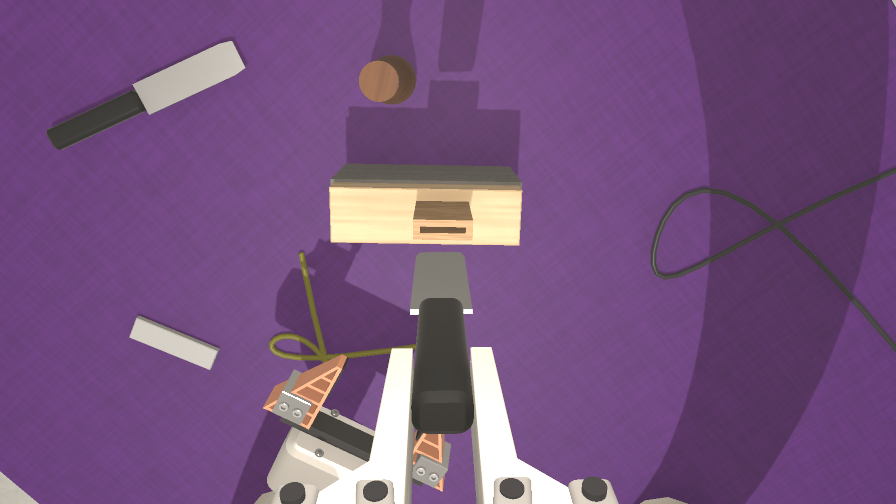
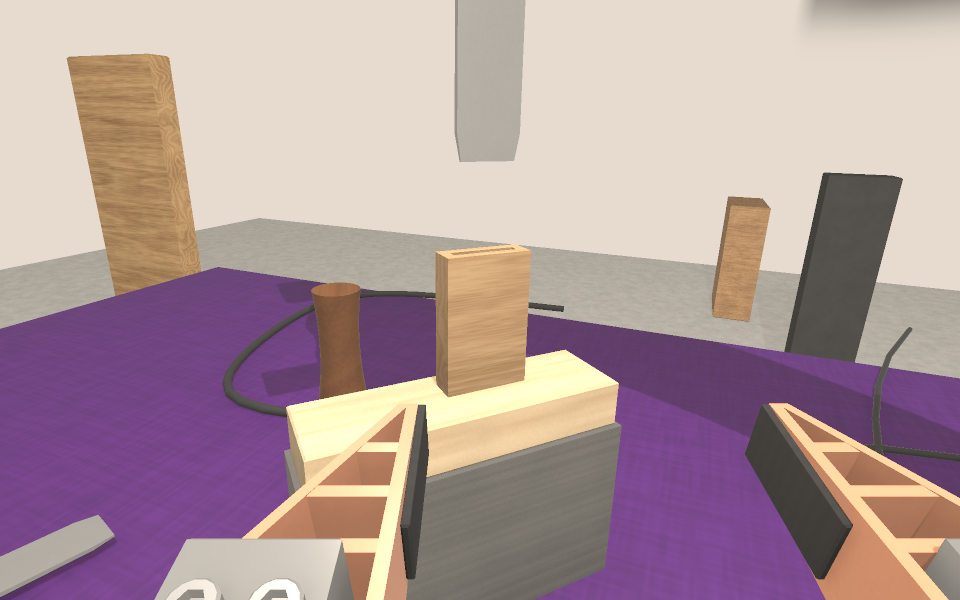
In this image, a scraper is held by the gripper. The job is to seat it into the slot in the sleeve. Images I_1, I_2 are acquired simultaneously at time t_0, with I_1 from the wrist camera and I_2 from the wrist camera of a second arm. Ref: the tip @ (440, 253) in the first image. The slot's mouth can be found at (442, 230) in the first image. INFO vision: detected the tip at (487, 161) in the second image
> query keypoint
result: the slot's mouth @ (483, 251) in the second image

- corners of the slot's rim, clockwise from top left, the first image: (420, 226), (465, 227), (465, 233), (420, 232)
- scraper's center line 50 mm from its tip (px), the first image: (440, 290)
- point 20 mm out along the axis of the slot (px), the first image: (443, 240)
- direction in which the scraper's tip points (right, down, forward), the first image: [-0.01, -0.27, 0.96]
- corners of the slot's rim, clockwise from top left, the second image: (449, 253), (511, 247), (516, 249), (454, 255)
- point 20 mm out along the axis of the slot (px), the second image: (485, 187)
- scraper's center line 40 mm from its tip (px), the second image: (490, 10)
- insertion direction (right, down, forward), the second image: [-0.02, 0.95, 0.31]
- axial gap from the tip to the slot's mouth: 28.0 mm
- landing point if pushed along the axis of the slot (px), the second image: (485, 253)
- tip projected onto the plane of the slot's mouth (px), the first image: (439, 237)
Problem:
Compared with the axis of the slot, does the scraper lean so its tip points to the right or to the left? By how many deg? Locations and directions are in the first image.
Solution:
0°
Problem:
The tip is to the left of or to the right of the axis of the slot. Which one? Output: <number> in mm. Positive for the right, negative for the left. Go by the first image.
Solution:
-1.5
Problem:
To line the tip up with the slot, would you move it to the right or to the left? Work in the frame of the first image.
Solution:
right
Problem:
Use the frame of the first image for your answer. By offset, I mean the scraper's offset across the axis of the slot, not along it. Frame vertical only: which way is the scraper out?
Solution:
Toward the bottom
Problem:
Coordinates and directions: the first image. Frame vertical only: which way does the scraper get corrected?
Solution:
Toward the top
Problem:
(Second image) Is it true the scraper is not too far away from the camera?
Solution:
Yes
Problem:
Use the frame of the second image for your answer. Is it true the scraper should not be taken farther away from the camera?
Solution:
No
